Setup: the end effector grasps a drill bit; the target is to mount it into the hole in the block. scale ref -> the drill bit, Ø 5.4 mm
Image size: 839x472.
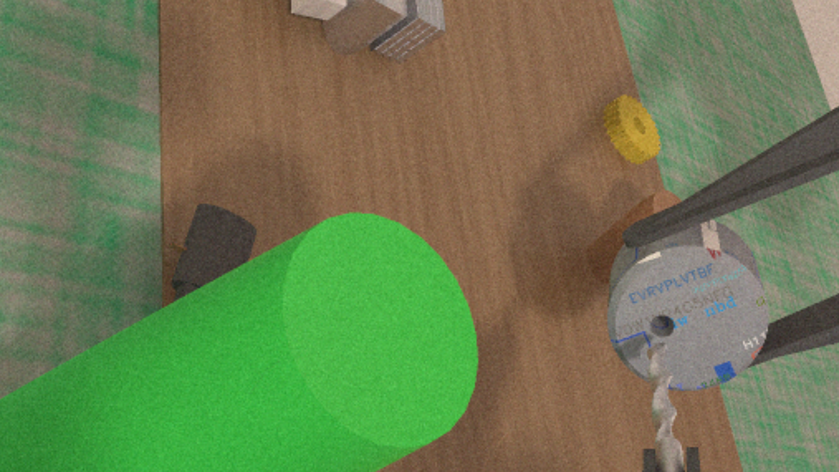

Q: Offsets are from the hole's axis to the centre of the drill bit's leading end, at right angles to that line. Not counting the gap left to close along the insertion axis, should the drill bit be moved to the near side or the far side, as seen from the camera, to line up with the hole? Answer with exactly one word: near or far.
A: near
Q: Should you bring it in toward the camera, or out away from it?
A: In toward the camera
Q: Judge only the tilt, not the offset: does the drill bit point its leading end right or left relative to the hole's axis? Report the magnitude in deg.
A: 2.1° left
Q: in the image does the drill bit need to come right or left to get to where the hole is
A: right
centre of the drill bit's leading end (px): (657, 348)
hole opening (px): (662, 326)
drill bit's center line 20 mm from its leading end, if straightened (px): (659, 398)
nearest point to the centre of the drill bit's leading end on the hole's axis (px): (662, 345)
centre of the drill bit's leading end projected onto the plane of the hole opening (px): (656, 330)
